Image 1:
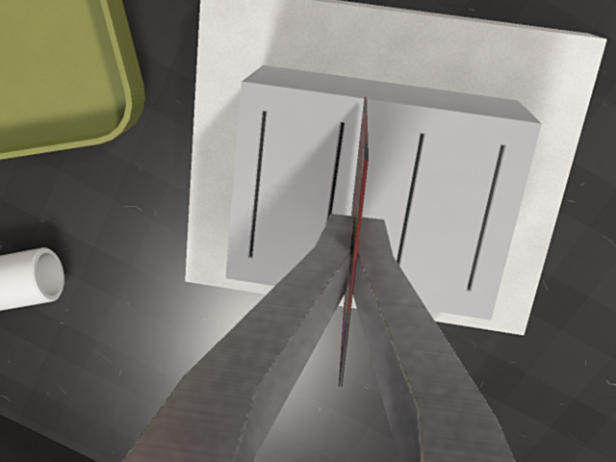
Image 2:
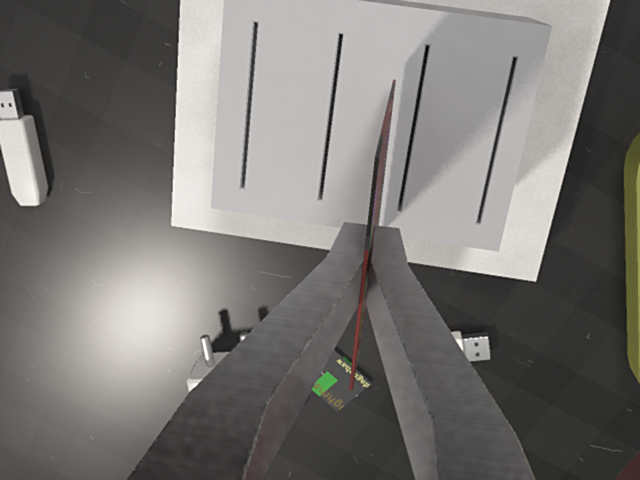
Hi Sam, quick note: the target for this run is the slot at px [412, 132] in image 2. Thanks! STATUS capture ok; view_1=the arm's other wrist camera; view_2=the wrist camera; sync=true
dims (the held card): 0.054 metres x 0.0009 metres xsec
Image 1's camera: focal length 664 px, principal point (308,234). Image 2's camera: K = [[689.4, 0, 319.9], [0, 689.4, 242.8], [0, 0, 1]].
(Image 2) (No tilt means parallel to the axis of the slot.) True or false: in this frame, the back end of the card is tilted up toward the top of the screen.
False

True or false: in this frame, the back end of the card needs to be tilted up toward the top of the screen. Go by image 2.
True

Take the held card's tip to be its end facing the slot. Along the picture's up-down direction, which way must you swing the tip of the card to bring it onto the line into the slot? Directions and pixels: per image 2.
Downward

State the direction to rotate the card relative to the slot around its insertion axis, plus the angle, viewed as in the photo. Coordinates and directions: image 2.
clockwise, 2°

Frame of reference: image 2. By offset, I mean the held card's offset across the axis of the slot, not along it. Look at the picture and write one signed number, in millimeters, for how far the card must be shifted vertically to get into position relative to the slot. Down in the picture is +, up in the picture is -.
-9.5 mm

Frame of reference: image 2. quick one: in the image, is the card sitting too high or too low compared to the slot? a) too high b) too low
b

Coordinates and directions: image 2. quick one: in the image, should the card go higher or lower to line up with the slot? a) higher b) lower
a

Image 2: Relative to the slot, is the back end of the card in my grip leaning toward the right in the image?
No

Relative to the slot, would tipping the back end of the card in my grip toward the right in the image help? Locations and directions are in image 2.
Yes

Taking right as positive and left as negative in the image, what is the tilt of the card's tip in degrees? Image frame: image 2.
2°

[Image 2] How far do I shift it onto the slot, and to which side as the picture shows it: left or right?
8.5 mm to the right

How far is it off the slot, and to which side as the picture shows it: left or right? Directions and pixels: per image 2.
8.5 mm to the left
